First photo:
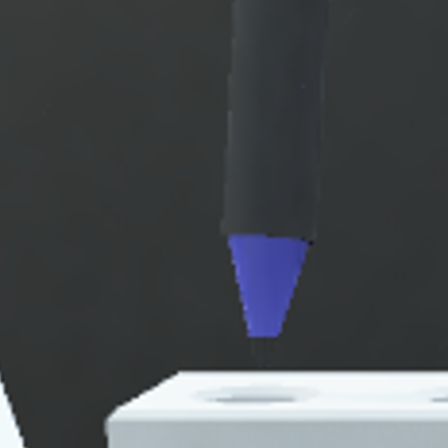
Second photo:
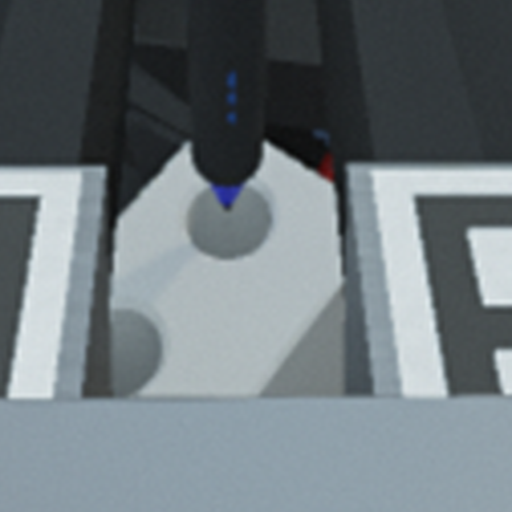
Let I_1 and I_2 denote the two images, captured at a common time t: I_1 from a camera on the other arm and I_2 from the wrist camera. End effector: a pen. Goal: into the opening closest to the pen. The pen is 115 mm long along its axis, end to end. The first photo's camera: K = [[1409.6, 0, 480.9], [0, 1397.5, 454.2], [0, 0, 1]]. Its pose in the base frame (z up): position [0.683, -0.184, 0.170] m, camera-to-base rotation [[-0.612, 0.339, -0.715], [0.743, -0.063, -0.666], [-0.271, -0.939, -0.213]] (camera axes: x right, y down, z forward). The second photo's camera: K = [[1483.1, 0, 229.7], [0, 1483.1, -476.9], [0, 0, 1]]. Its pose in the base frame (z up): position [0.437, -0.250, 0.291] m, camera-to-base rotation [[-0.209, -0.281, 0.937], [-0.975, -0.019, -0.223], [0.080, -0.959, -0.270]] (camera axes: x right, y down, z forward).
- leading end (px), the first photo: (261, 369)
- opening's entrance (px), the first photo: (256, 394)
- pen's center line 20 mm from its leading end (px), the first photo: (272, 169)
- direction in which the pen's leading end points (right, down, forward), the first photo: [-0.06, 1.00, 0.06]
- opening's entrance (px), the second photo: (228, 214)
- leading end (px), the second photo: (227, 207)
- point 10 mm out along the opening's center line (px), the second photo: (223, 164)
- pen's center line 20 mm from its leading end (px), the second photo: (226, 121)
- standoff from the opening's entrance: 2 mm
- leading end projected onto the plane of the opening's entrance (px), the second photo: (228, 219)
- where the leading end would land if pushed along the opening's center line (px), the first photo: (262, 393)
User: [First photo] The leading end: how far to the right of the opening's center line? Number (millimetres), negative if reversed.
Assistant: 1
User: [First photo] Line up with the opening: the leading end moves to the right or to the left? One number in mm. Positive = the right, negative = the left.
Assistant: -1
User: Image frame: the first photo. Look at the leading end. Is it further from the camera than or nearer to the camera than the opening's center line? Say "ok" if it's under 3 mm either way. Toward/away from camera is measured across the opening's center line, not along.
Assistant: ok
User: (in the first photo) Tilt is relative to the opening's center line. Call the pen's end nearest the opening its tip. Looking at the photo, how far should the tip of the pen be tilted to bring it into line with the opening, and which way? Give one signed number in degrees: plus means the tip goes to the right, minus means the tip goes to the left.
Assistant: 4.7°
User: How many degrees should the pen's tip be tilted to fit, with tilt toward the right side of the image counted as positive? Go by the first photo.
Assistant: 4.7°
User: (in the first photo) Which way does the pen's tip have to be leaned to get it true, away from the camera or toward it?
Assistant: Away
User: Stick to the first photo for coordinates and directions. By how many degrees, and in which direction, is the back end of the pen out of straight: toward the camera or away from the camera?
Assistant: 6.4°, away from the camera
